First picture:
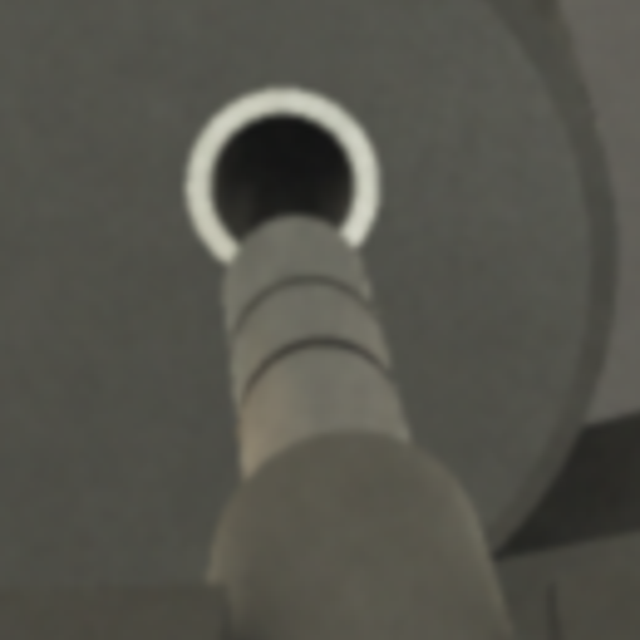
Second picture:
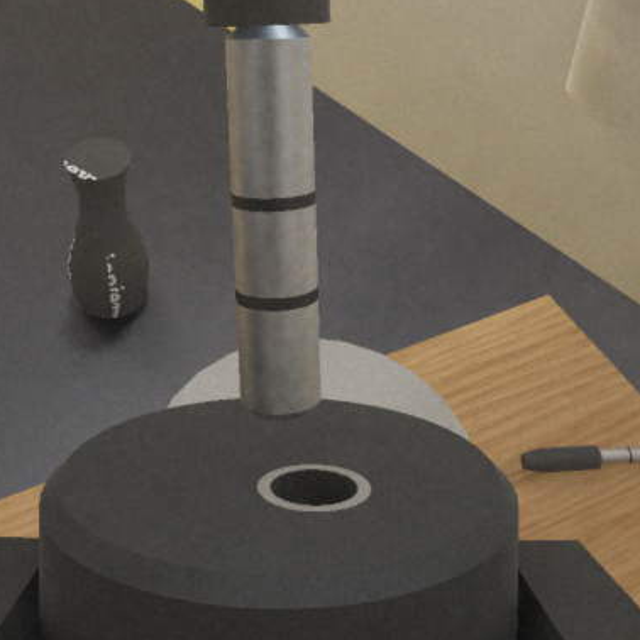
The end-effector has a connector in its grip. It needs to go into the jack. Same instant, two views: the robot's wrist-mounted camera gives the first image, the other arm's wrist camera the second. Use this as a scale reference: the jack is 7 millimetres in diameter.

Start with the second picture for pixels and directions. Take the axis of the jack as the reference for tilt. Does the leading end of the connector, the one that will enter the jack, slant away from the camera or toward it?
away
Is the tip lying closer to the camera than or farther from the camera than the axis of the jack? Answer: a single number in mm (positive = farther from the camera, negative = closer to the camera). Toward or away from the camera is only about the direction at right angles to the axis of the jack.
-0.1
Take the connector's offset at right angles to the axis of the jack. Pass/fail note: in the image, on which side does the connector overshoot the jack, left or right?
Left
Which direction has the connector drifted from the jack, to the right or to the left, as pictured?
It has drifted to the left.
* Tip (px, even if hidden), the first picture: (293, 281)
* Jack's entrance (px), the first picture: (282, 185)
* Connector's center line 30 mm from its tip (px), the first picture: (347, 567)
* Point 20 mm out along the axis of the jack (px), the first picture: (263, 322)
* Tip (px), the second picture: (281, 408)
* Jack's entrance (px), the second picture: (314, 487)
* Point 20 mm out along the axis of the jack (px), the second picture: (316, 236)
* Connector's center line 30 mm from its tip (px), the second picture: (267, 24)
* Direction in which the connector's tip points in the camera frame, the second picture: [0.03, 0.99, 0.14]
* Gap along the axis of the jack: 6.3 mm
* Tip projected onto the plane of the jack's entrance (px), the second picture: (280, 487)
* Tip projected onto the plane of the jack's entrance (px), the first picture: (298, 240)
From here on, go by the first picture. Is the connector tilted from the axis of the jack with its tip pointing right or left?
Left
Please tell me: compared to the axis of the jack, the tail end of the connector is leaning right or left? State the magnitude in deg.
Right, 6°
